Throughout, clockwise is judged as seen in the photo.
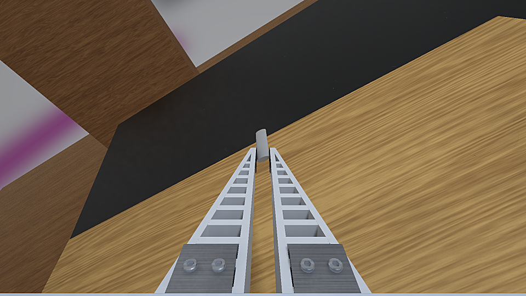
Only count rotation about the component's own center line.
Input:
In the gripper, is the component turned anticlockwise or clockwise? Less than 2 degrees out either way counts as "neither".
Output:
Anticlockwise
